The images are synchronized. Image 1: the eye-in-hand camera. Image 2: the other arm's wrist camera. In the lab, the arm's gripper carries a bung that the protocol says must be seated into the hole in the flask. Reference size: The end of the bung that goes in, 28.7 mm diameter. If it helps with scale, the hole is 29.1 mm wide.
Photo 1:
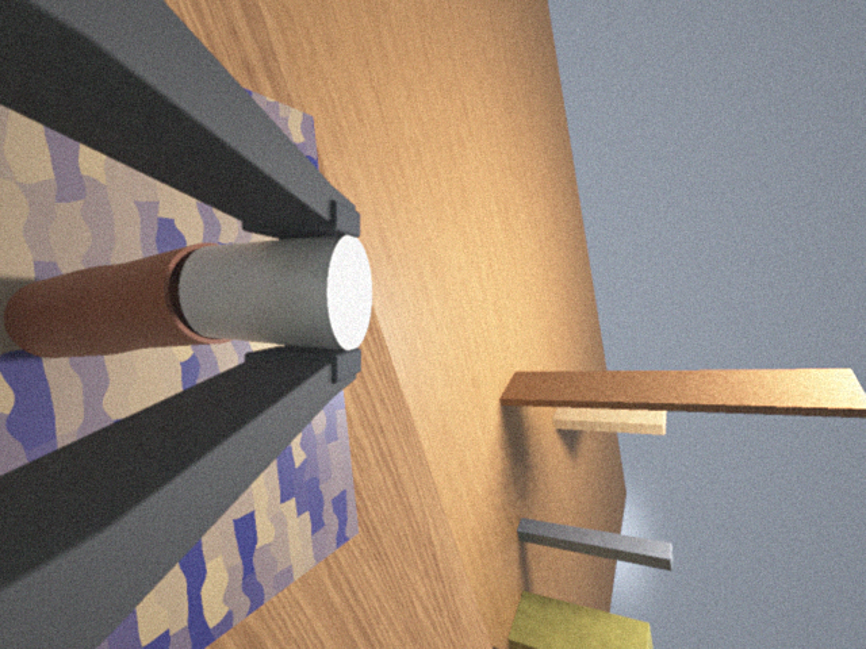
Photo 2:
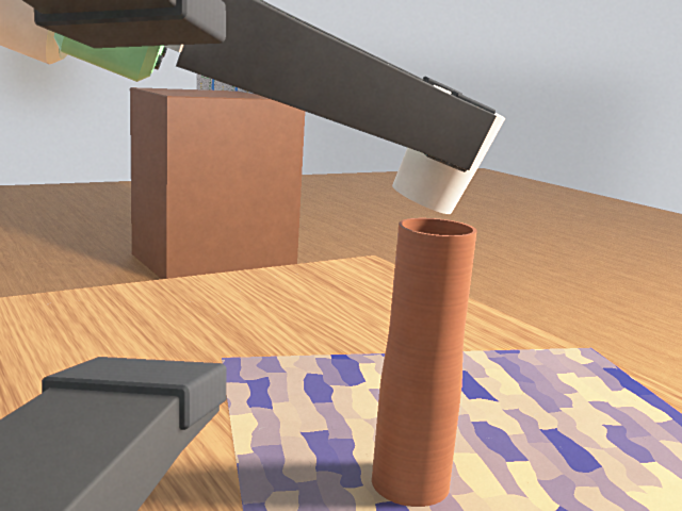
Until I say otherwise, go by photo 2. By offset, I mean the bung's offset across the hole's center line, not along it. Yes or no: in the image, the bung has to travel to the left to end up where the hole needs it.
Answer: No
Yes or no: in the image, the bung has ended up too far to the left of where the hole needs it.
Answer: Yes
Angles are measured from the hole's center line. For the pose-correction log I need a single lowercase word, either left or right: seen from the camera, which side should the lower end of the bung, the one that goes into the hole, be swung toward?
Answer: right
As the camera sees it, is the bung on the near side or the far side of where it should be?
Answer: the near side
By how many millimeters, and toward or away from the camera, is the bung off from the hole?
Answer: 3 mm toward the camera.
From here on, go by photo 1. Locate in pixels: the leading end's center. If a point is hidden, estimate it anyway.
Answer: x=213, y=292
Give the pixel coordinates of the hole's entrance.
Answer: x=215, y=293
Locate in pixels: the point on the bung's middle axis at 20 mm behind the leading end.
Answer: x=277, y=292
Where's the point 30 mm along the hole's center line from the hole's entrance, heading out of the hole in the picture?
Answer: x=280, y=283
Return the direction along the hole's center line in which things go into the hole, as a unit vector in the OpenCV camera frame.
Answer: [-0.85, 0.06, 0.52]
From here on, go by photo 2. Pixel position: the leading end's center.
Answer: x=421, y=199
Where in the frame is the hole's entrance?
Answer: x=437, y=226
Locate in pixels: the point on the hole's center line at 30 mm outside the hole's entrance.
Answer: x=445, y=153
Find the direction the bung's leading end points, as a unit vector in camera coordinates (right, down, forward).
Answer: [-0.40, 0.87, 0.28]
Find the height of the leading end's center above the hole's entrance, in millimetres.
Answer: 11 mm
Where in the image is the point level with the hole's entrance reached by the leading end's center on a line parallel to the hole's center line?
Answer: x=419, y=226
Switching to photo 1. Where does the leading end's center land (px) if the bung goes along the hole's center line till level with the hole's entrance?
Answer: x=190, y=295
